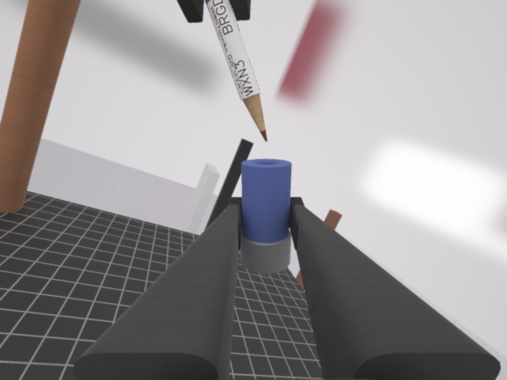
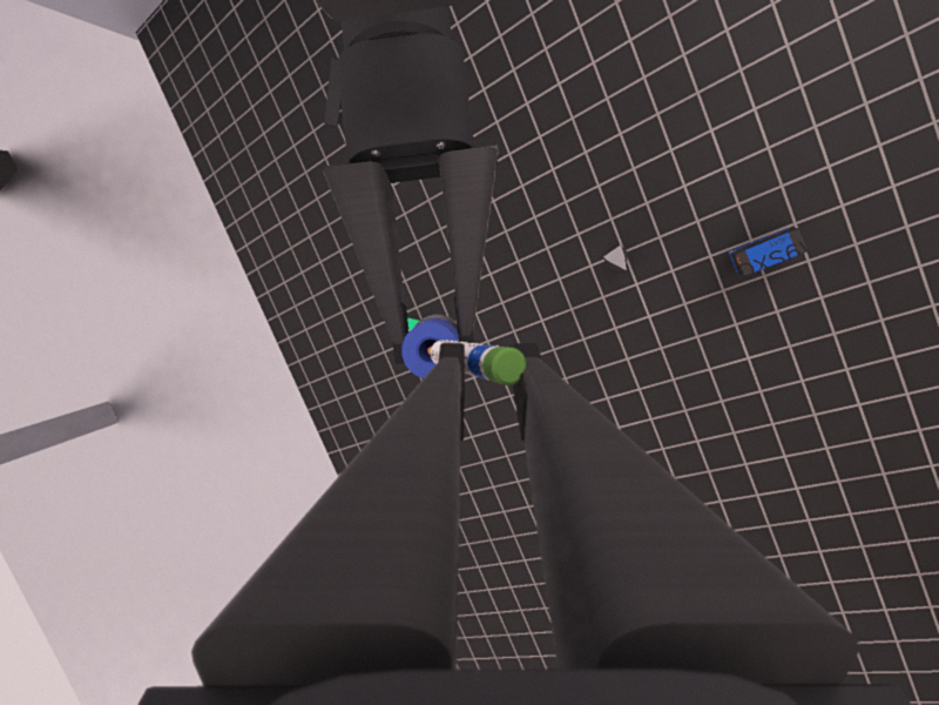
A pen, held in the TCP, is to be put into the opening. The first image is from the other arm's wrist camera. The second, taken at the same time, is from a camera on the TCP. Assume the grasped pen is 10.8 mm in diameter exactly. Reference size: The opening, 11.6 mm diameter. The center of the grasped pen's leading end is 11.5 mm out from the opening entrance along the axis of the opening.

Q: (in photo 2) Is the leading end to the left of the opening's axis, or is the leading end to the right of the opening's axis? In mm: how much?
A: 0 mm
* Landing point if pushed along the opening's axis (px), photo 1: (266, 162)
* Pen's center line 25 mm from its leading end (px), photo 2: (444, 353)
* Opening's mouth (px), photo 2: (430, 351)
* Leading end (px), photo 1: (266, 141)
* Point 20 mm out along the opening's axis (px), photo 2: (426, 356)
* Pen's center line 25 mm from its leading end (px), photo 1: (250, 94)

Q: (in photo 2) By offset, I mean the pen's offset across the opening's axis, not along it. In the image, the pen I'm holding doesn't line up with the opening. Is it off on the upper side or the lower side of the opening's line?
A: upper

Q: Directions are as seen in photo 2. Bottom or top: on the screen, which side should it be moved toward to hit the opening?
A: bottom
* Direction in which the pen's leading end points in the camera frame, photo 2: [-0.35, -0.06, 0.94]

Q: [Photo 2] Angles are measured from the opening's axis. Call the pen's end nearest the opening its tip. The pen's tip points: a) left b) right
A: a

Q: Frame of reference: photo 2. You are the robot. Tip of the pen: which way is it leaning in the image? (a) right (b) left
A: b
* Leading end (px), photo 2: (428, 350)
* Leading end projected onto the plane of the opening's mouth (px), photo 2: (430, 347)
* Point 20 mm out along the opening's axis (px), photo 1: (266, 124)
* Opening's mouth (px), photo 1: (266, 162)

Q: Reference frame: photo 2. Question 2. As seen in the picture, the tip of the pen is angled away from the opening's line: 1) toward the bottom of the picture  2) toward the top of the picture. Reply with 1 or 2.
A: 1

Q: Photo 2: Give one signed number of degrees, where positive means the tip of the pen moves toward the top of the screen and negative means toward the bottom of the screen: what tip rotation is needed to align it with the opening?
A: 3
